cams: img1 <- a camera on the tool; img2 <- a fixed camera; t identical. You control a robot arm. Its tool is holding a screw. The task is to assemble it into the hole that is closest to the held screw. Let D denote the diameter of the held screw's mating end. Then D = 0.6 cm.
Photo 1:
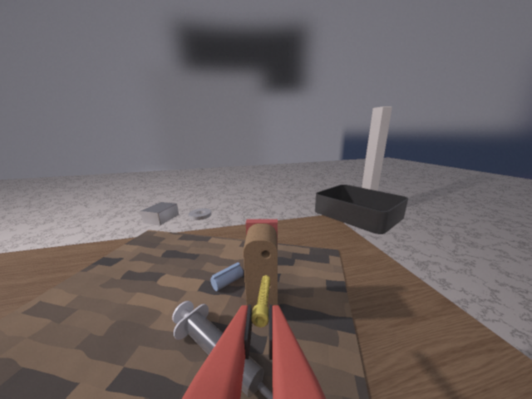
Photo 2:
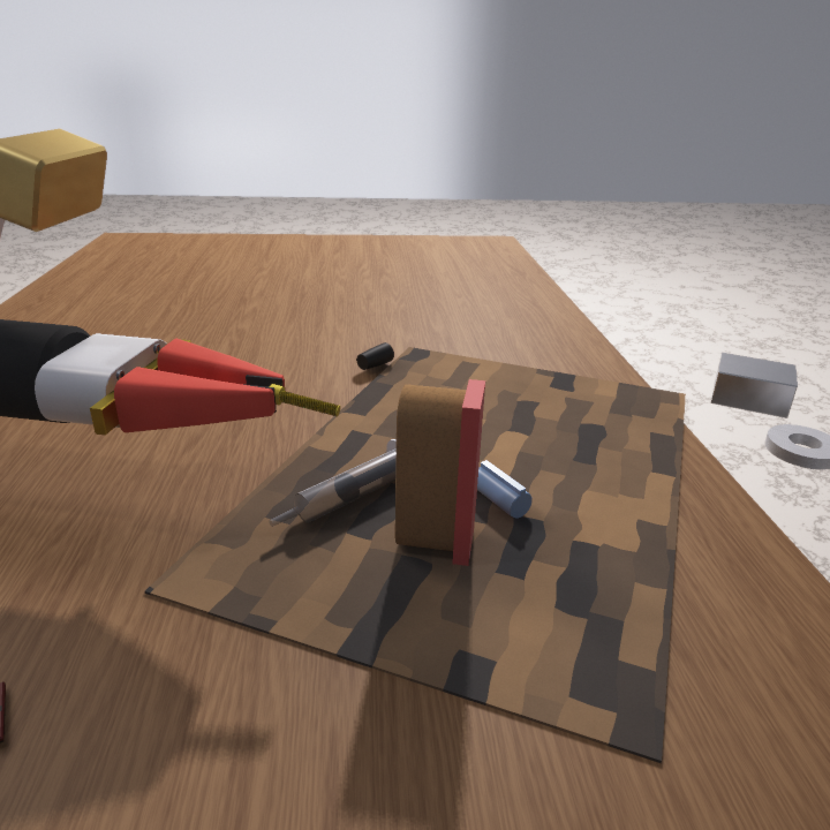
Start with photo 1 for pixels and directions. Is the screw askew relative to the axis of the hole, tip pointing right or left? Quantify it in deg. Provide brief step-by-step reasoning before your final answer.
Tip at [266, 279]
30 mm back along its center line: [261, 312]
If it were straight, that would be at [264, 318]
The difference has a component of 4.0 px left
At about 1.84 px/mm, that's 4.0 / 1.84 = 2.2 mm
Its rear end leans asin(2.2 / 30) = 4° that way, so its tip points right
Answer: 4 degrees right

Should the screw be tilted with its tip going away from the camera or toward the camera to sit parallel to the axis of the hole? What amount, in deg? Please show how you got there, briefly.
If it were straight, the screw would be seen about 41° from end-on
It's seen about 34° from end-on
Its rear end leans 41 - 34 = 7° toward the camera, so its tip points away from the camera
Answer: 7 degrees toward
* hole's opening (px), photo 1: [265, 254]
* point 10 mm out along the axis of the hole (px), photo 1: [265, 262]
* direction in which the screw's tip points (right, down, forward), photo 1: [0.09, -0.19, 0.98]
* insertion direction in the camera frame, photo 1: [0.03, -0.32, 0.95]
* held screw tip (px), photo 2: [338, 411]
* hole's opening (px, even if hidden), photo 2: [400, 418]
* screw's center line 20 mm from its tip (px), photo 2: [299, 400]
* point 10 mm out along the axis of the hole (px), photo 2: [379, 416]
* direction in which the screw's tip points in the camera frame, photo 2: [0.96, 0.25, -0.12]
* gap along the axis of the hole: 30.0 mm
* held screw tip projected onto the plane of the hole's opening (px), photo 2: [399, 417]
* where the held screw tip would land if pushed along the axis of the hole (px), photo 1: [267, 253]

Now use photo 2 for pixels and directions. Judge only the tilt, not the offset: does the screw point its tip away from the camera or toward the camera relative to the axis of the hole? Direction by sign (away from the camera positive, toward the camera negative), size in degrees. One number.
0
